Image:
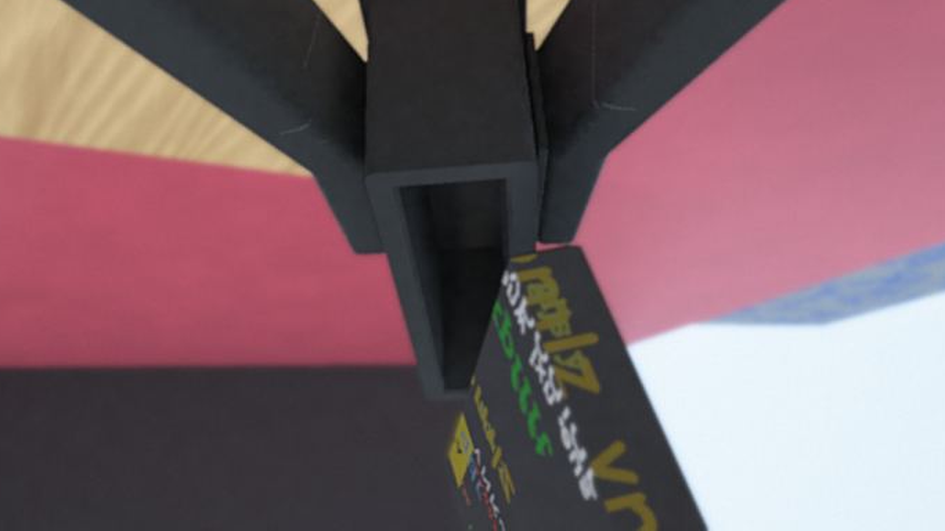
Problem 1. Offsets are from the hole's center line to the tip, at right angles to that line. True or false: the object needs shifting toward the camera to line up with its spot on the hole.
False
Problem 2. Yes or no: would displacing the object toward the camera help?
No
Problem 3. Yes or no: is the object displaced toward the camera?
Yes
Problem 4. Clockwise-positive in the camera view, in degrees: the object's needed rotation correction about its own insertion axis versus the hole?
-11°
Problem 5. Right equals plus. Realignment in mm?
-2.9 mm
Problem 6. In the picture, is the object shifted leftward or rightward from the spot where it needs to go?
It's shifted rightward.
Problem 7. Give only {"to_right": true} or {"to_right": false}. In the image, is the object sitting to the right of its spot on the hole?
{"to_right": true}
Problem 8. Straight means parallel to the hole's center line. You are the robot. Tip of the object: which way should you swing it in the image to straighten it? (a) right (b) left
a
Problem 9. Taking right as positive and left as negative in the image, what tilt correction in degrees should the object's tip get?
14°
